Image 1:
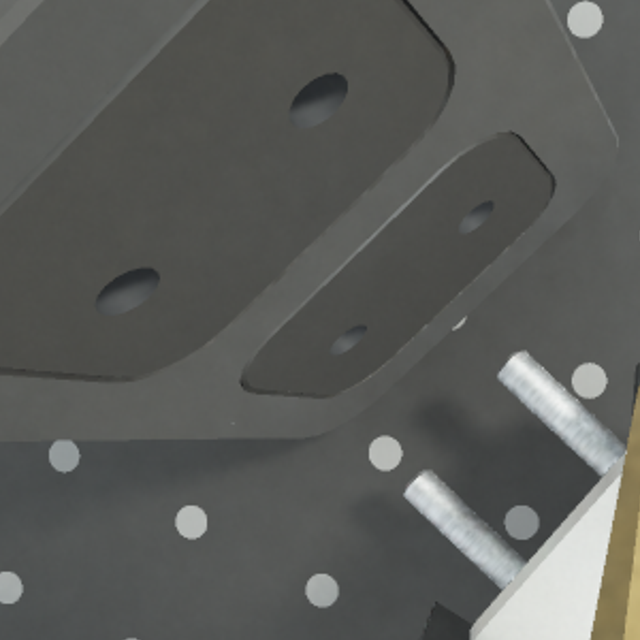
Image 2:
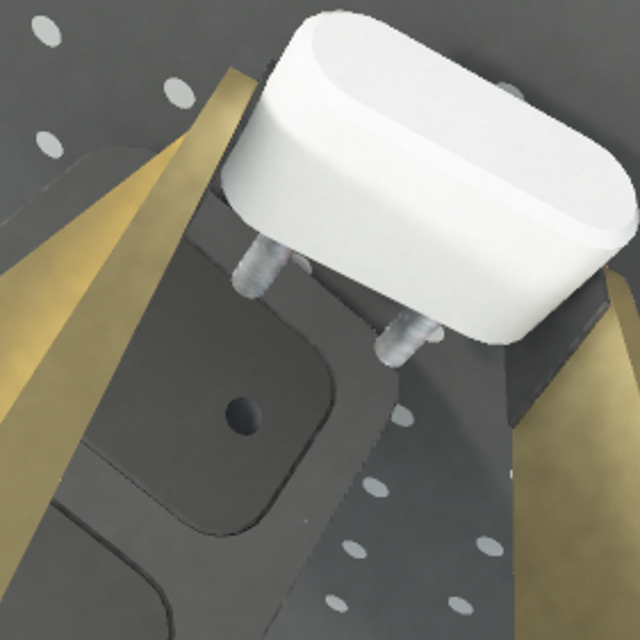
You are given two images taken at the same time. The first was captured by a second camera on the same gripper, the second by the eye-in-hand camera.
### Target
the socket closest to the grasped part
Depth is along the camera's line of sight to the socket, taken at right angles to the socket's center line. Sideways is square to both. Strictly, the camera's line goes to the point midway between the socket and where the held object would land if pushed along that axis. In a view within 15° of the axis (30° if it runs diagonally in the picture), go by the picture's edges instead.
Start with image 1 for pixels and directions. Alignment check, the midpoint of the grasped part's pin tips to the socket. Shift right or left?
right
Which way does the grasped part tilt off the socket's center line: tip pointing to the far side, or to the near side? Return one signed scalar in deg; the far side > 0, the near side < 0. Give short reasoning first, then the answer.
If it were straight, the grasped part would be seen about 78° from end-on
It's seen about 77° from end-on
Its rear end leans 78 - 77 = 1° to the near side, so its tip points to the far side
Answer: 1
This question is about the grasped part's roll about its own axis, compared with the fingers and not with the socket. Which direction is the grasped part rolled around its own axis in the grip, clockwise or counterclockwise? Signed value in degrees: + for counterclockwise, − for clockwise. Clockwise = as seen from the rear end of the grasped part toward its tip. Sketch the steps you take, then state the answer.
Across its tip, its midline runs from [404, 492] to [519, 348]
Square in the fingers, that would run from [404, 492] to [519, 348]
So it's rolled about 0°
Answer: 0
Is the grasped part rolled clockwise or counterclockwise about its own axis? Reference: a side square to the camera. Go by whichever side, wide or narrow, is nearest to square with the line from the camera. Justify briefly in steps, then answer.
Across its tip, its midline runs from [404, 492] to [519, 348]
Square to the camera, that would run from [388, 496] to [530, 351]
So it's rolled about 25° counterclockwise
Answer: counterclockwise
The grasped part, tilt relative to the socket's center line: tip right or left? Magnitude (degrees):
5° left
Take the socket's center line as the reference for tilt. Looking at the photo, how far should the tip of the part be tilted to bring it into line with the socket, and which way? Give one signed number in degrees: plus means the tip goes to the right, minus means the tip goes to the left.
5°
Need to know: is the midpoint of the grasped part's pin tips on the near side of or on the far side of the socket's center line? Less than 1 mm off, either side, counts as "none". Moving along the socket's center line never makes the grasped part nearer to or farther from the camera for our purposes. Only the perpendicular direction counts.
far side
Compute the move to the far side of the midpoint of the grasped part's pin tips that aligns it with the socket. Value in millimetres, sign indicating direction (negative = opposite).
-10.1
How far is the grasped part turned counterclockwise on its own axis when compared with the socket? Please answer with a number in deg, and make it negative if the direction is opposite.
13
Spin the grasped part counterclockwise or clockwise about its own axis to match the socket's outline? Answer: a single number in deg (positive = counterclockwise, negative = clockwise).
-13
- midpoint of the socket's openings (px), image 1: [411, 279]
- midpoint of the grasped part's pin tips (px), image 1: [460, 423]
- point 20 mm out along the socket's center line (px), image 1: [535, 420]
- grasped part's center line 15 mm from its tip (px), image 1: [554, 512]
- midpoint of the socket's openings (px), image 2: [183, 366]
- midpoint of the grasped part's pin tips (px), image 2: [319, 318]
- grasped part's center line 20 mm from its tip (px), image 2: [393, 229]
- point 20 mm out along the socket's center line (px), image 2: [254, 294]
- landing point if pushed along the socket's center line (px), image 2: [272, 360]
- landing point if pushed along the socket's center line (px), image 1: [387, 340]
